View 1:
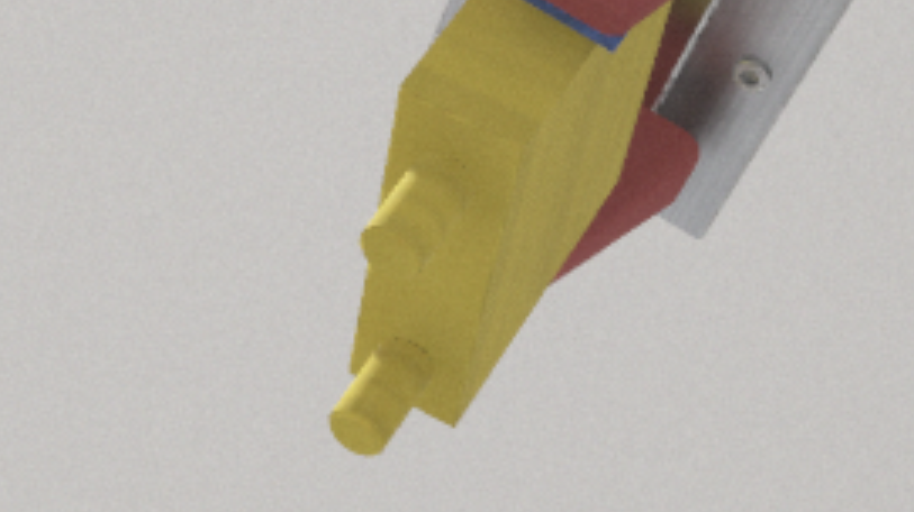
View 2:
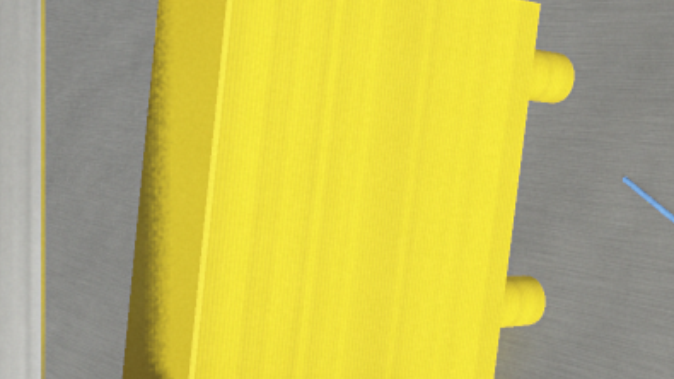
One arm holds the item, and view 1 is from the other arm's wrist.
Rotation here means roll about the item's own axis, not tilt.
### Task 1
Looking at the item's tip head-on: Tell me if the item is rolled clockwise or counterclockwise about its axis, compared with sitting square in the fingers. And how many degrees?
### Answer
8° counterclockwise
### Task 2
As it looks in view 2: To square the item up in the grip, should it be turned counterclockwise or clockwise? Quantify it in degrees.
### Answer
8° counterclockwise
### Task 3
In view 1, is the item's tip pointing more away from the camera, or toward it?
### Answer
toward
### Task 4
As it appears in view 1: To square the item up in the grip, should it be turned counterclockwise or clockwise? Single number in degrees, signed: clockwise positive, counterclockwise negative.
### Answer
8
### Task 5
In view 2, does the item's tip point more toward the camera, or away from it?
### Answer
away
